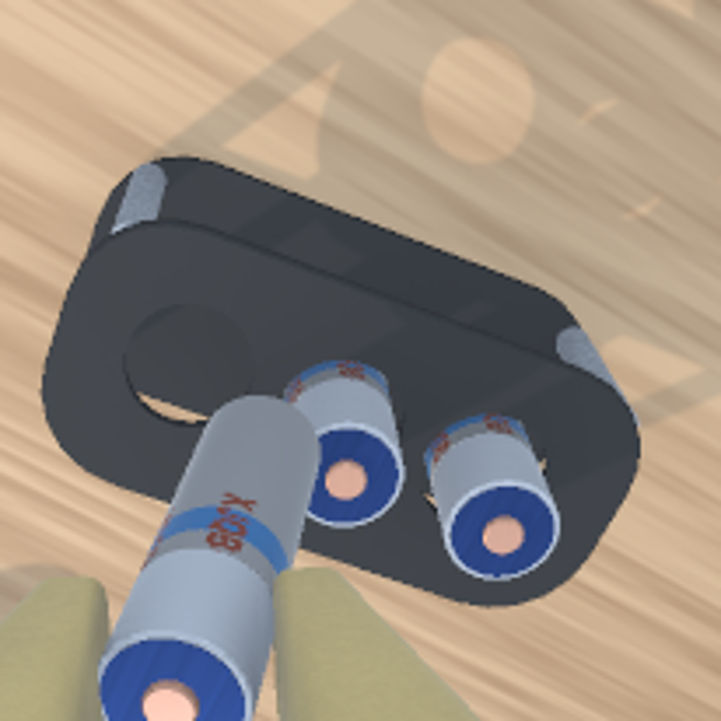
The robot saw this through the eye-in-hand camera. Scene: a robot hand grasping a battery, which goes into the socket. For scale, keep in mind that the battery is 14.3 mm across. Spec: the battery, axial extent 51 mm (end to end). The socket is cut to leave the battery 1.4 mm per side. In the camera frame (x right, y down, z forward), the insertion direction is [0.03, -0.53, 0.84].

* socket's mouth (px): (189, 367)
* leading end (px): (261, 449)
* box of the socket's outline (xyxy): [124, 303, 254, 427]
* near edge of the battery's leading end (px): (266, 394)
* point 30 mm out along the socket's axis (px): (175, 469)
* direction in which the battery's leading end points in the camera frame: [0.18, -0.53, 0.82]
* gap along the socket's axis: 18.8 mm
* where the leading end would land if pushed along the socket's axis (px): (262, 388)

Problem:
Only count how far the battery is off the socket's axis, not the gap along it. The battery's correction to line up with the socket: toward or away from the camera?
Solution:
Toward

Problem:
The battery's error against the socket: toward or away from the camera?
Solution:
Away

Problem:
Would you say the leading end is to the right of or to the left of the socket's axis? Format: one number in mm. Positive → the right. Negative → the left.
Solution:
9.7

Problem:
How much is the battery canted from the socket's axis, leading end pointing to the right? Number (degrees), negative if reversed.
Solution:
8.6

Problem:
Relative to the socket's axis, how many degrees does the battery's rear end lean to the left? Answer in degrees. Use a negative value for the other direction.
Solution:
8.6
